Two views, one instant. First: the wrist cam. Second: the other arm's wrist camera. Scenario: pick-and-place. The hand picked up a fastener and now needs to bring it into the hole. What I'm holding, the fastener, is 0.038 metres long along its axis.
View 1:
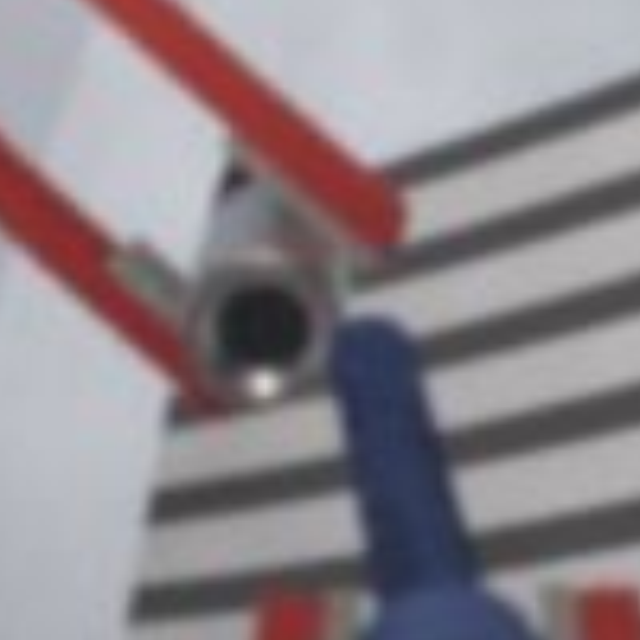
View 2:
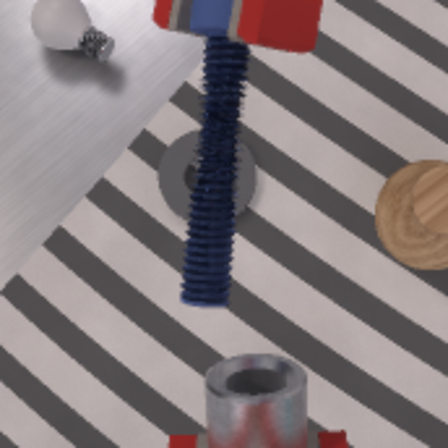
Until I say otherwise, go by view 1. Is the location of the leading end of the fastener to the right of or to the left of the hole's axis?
Right
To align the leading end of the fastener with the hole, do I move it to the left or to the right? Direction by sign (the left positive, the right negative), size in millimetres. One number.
7
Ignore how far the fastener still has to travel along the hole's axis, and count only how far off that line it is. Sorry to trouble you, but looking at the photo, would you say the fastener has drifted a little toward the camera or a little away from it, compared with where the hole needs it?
toward
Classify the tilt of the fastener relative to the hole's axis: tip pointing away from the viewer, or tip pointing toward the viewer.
Toward
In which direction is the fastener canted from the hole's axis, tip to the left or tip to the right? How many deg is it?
Left, 6°
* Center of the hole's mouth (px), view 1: (263, 333)
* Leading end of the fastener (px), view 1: (369, 348)
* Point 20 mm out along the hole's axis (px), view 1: (250, 428)
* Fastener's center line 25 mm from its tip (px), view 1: (424, 573)
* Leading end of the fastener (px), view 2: (204, 302)
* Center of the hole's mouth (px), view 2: (255, 375)
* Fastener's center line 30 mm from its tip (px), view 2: (227, 51)
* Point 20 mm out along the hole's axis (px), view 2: (251, 215)
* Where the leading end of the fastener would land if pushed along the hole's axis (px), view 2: (207, 357)
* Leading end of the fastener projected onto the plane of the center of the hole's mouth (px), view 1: (368, 317)
